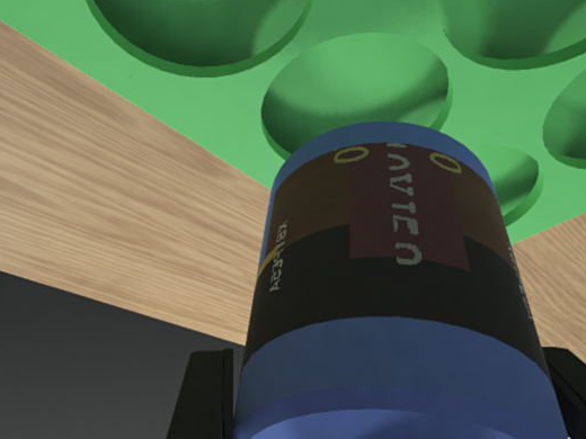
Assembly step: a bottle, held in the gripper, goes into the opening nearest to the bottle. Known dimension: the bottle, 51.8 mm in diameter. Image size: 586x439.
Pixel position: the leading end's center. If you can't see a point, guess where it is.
(377, 203)
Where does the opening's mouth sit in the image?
(355, 113)
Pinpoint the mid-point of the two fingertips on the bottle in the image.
(377, 360)
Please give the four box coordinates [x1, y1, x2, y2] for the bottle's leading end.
[279, 123, 482, 267]
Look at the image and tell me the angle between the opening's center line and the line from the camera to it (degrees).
43.6
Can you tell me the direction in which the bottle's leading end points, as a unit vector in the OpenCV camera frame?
[0.14, -0.65, 0.75]
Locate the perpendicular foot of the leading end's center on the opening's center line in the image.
(375, 203)
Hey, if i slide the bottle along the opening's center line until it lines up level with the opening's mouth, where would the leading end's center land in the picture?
(356, 113)
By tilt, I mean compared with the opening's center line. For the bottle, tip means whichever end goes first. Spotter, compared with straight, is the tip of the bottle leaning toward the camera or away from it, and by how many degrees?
Away from the camera, 9.7°
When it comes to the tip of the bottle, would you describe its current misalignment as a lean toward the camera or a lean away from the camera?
Away
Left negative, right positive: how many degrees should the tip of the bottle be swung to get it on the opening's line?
-6.7°
